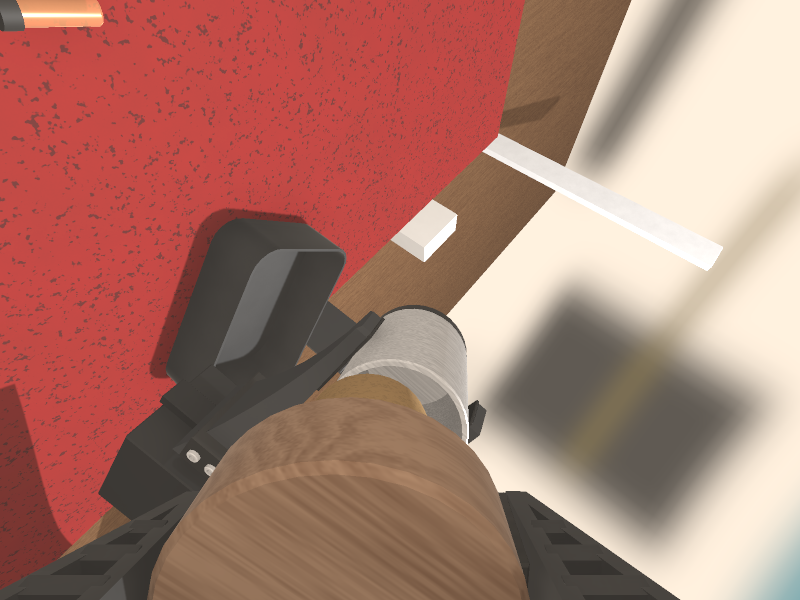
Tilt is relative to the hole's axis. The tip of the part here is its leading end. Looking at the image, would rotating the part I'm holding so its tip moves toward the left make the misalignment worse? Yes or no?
Yes
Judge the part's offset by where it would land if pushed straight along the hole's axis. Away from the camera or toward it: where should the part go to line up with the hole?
Away from it
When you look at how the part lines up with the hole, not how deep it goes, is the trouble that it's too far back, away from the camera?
No
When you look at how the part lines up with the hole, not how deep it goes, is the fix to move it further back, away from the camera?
Yes
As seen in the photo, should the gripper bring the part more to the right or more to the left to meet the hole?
It should bring it more to the right.
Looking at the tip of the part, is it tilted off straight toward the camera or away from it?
Away
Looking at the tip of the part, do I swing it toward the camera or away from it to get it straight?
Toward
